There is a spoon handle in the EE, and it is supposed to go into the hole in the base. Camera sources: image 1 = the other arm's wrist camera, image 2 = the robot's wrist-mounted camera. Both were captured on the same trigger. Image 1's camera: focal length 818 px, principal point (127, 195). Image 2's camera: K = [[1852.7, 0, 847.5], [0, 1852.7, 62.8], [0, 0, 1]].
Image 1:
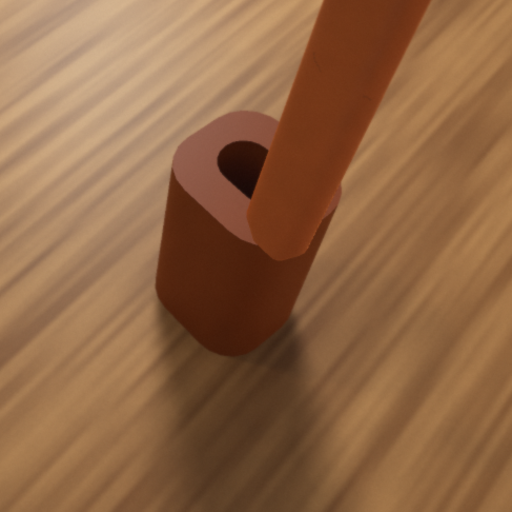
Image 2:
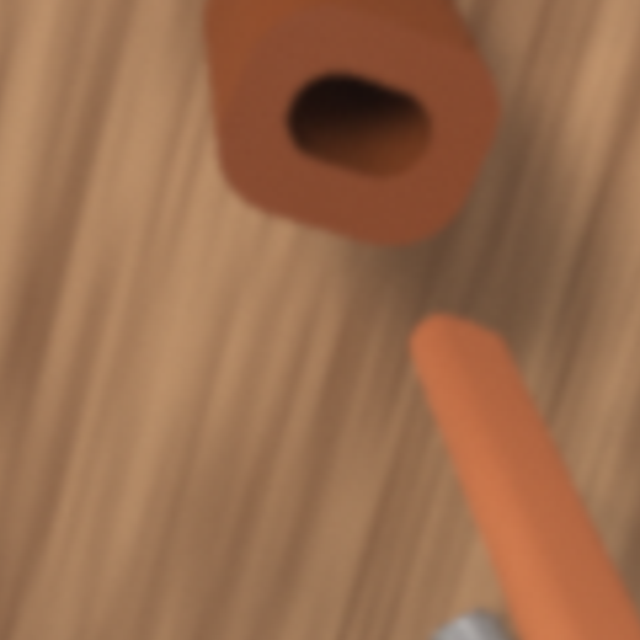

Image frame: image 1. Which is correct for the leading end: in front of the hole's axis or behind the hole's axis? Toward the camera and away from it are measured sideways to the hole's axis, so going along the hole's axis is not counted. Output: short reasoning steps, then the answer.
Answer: Image 1: leading end at (270, 244), hole at (256, 172)
Image 2: leading end at (451, 331), hole at (360, 125)
Let g be the gap along the axis, d the offset away from image 1's camera, and s the offset to the right in image 1
s ≈ 5.2 mm
In image 1 it looks -9.3 mm out along the axis: 0.64 g + 0.77 d - 0.02 s = -9.3
In image 2 it looks 22.5 mm out along the axis: 0.38 g - 0.92 d + 0.11 s = 22.5
Solving: g = 9.6 mm, d = -19.9 mm
So: in front

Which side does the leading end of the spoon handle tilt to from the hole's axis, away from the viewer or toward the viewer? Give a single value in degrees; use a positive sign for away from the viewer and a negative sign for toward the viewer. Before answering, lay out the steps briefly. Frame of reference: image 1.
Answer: If it were straight, the spoon handle would be seen about 35° from end-on
It's seen about 36° from end-on
Its tail end leans 36 - 35 = 1° away from the viewer, so its leading end points toward the viewer
So: -1

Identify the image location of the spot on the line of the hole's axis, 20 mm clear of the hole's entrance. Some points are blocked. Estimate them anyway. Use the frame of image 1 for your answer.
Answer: (280, 88)

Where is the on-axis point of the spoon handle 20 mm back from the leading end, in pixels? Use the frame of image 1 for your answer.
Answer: (308, 155)

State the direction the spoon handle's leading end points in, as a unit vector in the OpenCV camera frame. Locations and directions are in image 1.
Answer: [-0.09, 0.59, 0.80]

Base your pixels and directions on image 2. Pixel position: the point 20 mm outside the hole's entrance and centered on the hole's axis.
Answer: (384, 205)

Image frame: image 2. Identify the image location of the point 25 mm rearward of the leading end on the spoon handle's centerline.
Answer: (505, 454)

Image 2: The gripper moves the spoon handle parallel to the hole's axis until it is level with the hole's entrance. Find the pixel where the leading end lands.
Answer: (437, 289)

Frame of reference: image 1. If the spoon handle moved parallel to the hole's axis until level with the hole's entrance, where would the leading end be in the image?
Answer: (258, 279)

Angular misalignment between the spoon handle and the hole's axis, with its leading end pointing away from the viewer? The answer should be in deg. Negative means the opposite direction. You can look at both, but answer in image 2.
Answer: 1

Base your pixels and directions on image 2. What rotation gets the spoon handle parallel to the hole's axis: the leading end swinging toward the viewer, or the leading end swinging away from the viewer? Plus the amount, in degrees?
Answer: 1° toward
